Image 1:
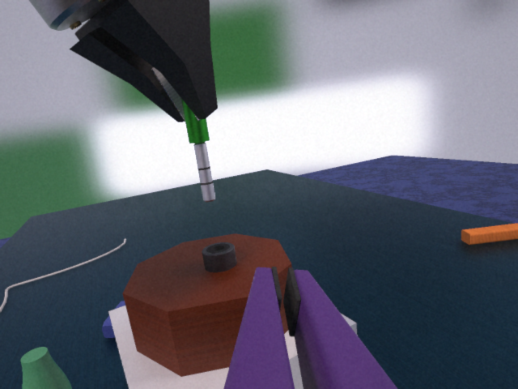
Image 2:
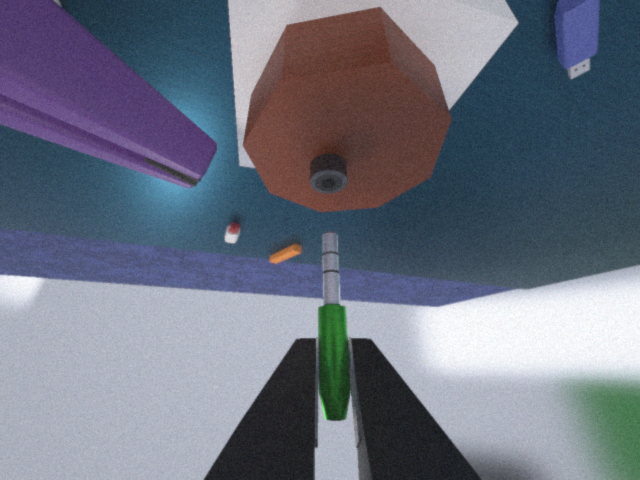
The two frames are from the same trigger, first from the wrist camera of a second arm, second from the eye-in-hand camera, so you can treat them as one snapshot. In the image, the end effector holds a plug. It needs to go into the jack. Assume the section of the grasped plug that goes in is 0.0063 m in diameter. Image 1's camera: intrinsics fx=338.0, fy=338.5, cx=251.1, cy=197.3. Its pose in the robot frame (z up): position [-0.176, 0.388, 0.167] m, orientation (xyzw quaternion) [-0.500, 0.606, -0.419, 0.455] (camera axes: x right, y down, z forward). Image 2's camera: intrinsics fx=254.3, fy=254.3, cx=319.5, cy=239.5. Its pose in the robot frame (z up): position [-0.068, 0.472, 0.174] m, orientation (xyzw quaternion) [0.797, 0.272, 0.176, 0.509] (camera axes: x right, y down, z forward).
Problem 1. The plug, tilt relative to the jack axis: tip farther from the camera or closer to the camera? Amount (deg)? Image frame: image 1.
0.4° closer
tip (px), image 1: [209, 200]
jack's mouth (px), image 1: [218, 248]
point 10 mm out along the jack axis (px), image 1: [215, 230]
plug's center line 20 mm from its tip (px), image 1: [203, 162]
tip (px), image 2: [329, 234]
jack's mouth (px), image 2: [328, 183]
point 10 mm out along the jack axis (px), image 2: [329, 201]
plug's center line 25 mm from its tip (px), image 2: [331, 293]
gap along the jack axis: 26.2 mm
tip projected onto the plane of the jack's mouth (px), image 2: [328, 182]
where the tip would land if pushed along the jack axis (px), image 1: [217, 248]
